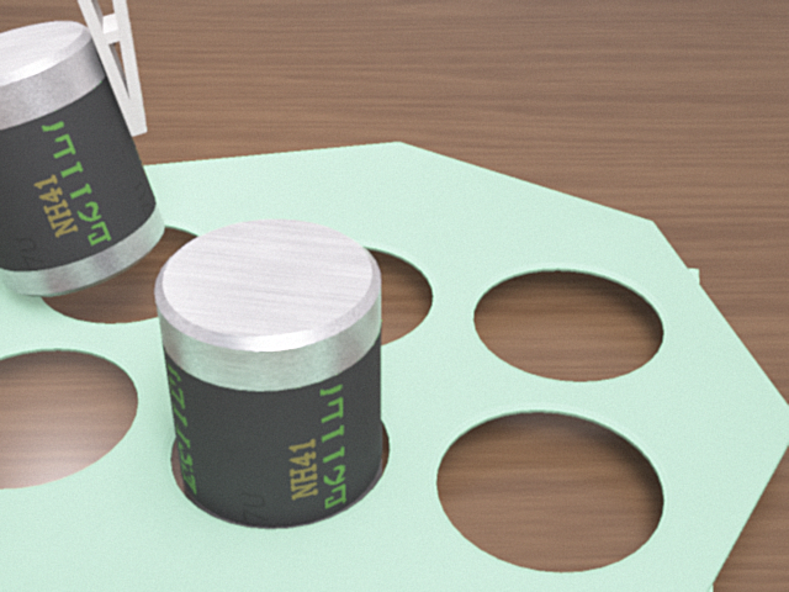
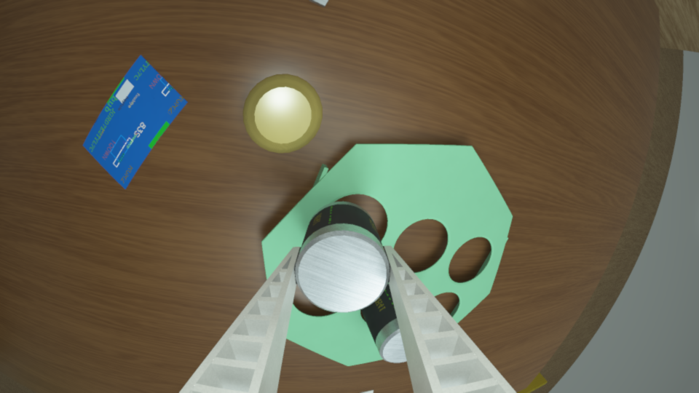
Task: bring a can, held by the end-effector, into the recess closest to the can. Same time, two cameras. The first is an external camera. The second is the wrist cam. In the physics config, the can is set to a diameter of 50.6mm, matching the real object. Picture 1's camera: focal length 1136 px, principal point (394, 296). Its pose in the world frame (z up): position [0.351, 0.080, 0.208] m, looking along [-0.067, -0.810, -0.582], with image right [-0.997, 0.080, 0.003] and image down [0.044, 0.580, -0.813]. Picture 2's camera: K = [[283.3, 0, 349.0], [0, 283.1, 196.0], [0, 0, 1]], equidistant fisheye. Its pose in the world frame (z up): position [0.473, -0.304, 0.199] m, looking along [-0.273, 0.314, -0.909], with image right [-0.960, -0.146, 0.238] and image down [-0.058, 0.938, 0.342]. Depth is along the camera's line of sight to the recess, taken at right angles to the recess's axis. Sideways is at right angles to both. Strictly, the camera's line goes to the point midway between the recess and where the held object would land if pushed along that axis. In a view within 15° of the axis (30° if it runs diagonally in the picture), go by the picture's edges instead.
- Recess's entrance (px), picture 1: (128, 268)
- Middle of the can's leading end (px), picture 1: (85, 254)
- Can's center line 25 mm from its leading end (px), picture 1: (54, 181)
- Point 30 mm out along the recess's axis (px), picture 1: (114, 182)
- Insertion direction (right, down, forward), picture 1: [0.00, 0.81, 0.58]
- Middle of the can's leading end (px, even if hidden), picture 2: (341, 234)
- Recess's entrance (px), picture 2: (354, 228)
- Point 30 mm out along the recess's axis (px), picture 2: (366, 247)
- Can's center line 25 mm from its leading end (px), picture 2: (341, 247)
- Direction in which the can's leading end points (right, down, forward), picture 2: [-0.03, -0.22, 0.97]
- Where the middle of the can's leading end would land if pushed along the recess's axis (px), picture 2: (339, 229)
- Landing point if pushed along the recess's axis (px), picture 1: (89, 273)
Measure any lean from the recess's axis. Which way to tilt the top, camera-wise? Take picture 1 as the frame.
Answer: Toward the camera.
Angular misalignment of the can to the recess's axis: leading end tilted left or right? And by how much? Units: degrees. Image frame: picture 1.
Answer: 11 degrees right
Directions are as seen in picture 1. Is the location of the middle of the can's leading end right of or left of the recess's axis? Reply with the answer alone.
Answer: Left
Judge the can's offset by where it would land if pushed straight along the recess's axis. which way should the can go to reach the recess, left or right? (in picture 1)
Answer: right
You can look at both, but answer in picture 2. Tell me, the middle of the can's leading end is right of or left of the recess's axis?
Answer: Left
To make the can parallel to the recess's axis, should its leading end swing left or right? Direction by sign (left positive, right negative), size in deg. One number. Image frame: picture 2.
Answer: 8
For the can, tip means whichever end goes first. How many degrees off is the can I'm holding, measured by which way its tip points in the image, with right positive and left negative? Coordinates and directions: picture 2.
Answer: 8°
